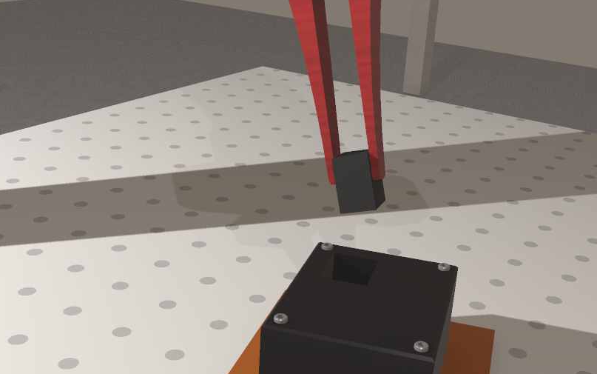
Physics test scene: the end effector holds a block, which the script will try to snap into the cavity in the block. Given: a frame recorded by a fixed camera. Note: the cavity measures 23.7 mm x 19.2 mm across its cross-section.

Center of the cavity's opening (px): [349, 268]
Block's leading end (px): [363, 207]
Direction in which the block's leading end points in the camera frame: [0.16, 0.98, 0.14]
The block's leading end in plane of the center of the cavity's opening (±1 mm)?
No
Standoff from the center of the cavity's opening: 0.0284 m
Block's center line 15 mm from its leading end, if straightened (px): [366, 171]
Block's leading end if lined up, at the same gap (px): [355, 204]
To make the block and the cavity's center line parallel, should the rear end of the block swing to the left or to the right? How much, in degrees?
13.9° right
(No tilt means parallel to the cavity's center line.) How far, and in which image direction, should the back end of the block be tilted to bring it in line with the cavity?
13.9° to the right
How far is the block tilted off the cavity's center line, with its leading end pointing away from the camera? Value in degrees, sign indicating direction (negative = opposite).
-12.1
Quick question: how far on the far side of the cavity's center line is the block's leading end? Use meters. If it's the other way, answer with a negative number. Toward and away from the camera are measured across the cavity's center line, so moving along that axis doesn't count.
-0.0024
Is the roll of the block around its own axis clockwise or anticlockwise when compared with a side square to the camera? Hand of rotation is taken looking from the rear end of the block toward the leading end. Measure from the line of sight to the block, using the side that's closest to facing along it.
Clockwise
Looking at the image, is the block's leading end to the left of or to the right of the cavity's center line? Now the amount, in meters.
0.0032 m right
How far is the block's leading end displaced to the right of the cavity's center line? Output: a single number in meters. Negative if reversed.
0.0032
